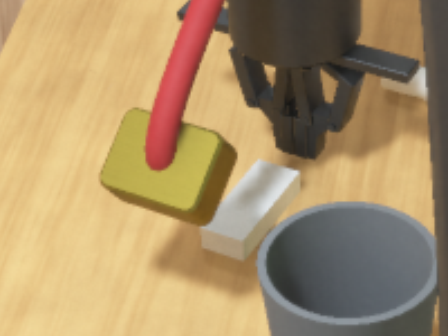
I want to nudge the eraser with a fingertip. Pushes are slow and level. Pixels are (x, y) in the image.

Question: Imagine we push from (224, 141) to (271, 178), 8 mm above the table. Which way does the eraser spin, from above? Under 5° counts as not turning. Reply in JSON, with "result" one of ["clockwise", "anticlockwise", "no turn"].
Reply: {"result": "clockwise"}
